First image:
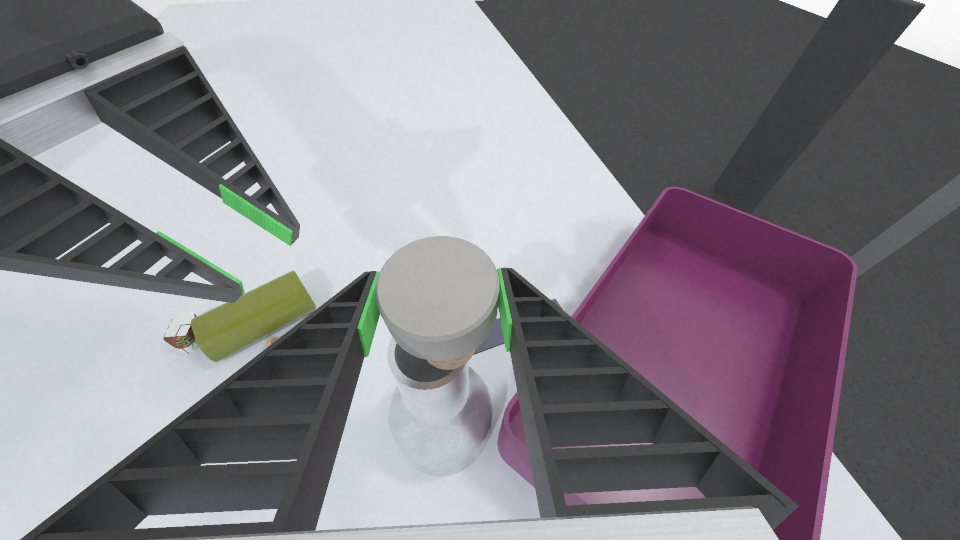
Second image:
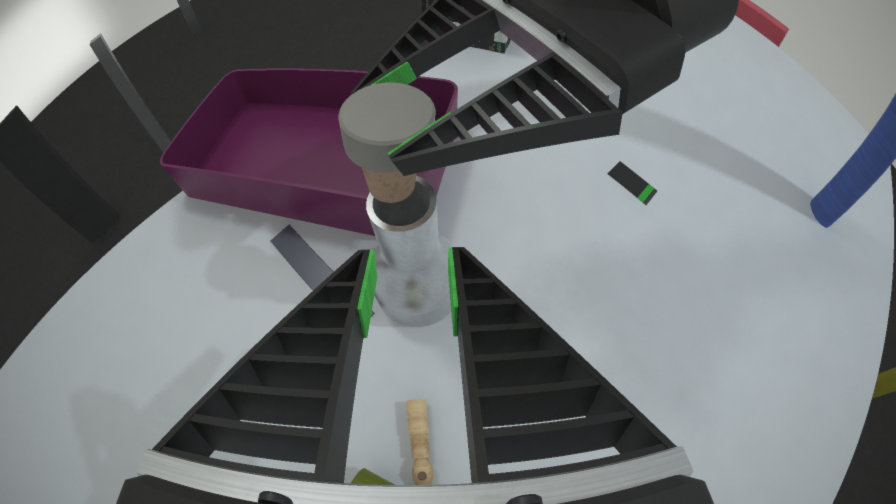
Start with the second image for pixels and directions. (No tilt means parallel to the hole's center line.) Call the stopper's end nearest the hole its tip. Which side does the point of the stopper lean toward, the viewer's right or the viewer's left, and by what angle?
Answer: The viewer's left, 5°
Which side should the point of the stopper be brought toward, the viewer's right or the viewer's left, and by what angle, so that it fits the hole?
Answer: The viewer's right, 5°
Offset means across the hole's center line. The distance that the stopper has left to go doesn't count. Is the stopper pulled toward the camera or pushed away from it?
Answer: pushed
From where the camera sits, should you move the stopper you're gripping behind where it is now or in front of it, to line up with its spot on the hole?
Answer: In front
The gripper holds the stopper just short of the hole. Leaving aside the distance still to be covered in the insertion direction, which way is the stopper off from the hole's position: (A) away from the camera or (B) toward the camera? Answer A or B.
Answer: A
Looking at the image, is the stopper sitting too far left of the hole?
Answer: Yes
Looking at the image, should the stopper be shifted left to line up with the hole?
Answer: No
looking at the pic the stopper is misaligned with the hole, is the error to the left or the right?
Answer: to the left
